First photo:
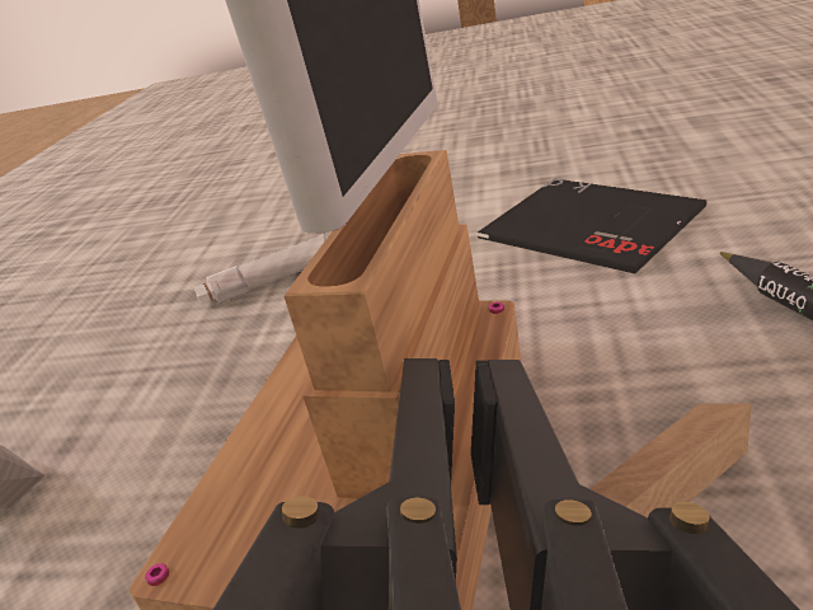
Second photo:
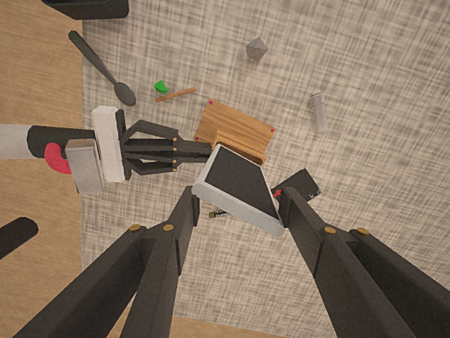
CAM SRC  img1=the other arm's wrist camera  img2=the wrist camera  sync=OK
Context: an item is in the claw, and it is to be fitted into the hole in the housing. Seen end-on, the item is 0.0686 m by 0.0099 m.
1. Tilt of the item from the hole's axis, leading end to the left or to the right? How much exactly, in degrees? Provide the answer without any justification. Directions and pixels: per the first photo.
1° right

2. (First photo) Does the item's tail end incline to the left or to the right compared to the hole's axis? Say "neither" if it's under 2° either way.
neither

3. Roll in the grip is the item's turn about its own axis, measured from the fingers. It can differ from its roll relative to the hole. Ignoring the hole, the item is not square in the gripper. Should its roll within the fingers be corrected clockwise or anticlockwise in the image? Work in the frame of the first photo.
Anticlockwise

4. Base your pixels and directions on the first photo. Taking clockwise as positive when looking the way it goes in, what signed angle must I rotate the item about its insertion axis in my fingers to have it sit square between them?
-27°

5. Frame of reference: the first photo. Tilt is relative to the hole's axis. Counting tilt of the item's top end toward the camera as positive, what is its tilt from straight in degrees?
3°

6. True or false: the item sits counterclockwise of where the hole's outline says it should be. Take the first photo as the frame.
False.

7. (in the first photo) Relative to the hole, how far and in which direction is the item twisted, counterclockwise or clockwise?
It's twisted 5° clockwise.
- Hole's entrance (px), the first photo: (378, 209)
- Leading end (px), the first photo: (379, 157)
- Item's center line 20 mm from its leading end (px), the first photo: (358, 70)
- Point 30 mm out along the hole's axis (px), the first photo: (350, 84)
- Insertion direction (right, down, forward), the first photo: [0.18, 0.84, 0.50]
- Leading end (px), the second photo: (238, 158)
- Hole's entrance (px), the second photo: (239, 154)
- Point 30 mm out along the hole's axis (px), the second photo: (240, 160)
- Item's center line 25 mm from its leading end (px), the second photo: (238, 163)
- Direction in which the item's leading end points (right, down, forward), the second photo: [0.07, -0.31, 0.95]
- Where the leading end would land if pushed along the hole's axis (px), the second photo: (238, 155)
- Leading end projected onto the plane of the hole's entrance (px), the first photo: (390, 208)

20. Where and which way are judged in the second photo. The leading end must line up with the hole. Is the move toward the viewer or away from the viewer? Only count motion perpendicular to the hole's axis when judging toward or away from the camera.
Toward

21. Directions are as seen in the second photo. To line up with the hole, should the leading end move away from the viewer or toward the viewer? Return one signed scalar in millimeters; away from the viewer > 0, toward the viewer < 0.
-2
